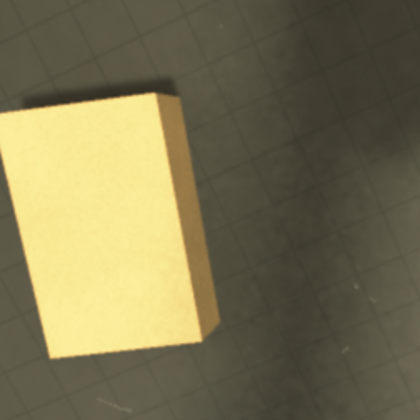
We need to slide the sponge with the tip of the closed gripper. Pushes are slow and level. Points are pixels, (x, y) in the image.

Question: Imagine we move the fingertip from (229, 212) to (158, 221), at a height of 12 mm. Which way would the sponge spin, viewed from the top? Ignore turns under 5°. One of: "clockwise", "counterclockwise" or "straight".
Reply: straight
